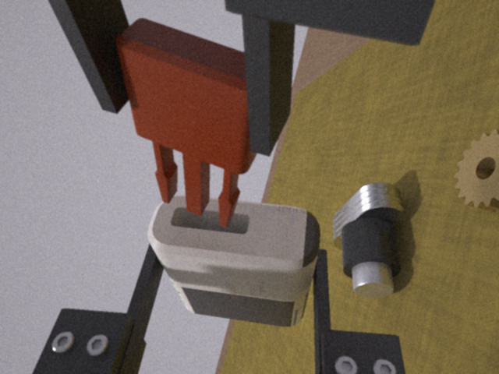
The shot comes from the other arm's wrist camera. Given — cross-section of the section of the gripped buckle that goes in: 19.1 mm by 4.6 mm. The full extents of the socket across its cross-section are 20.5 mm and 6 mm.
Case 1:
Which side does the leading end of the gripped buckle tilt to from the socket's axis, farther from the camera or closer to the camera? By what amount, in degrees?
Farther, 3.9 deg

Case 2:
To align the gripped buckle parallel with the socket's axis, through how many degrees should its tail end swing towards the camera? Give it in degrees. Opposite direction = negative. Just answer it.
-3.9

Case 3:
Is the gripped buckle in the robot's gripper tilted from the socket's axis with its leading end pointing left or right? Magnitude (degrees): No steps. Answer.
Left, 7.4 deg

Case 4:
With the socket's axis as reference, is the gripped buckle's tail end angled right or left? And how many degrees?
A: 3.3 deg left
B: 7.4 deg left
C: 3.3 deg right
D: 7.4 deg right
D

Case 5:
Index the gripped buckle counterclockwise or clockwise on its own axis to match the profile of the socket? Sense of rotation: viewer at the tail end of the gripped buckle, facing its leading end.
Counterclockwise

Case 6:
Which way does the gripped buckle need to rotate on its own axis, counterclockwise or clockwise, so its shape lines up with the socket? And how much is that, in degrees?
Counterclockwise, 13.0 deg
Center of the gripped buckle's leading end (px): (198, 207)
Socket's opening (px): (210, 220)
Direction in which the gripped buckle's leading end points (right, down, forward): [-0.10, 0.56, 0.82]
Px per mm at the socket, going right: 3.9
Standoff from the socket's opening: 8 mm
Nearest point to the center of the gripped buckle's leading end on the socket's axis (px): (205, 203)
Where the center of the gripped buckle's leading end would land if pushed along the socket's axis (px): (203, 224)
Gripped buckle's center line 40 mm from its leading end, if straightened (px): (158, 67)
